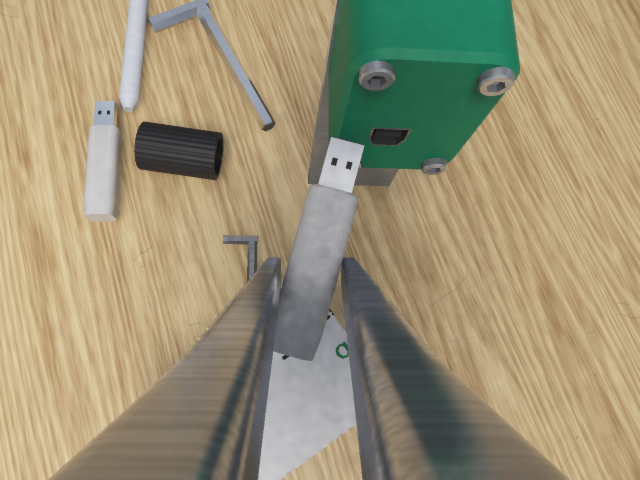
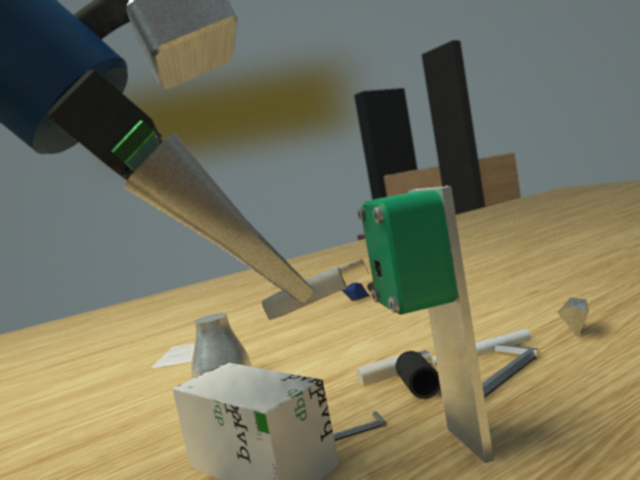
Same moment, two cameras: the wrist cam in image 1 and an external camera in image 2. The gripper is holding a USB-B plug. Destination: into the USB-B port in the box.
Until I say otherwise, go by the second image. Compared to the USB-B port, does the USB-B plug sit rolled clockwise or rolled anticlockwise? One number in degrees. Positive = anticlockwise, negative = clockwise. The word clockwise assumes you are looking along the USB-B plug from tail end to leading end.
4
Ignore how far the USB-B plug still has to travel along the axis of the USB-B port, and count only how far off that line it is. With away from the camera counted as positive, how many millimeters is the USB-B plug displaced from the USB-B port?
10 mm
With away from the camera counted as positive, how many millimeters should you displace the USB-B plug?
-10 mm
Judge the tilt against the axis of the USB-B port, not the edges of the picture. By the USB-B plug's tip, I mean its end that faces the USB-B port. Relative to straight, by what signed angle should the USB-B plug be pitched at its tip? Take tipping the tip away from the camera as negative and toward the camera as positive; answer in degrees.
-17°
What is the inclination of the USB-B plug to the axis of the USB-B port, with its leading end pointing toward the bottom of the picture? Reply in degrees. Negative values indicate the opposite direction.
-11
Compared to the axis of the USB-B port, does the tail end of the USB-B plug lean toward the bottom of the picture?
Yes
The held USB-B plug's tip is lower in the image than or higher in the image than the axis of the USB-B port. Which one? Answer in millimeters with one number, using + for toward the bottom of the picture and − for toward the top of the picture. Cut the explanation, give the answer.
-2
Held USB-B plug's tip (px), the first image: [347, 144]
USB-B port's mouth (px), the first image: [388, 137]
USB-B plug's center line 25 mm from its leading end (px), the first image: [320, 244]
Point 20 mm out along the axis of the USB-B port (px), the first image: [391, 214]
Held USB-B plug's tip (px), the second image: [365, 266]
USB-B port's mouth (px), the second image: [378, 268]
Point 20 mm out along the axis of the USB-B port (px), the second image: [336, 278]
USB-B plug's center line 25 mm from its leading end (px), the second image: [317, 287]
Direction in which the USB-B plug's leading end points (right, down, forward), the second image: [0.91, -0.40, -0.06]
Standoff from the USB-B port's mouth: 3 mm
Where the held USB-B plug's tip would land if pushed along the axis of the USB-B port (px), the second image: [371, 265]
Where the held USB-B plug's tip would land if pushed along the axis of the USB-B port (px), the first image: [347, 134]
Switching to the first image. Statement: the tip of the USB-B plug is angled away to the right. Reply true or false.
true
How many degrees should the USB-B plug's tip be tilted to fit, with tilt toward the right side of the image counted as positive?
-16°
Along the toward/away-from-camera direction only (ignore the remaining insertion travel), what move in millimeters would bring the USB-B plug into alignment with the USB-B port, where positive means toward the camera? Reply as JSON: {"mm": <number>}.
{"mm": -2}
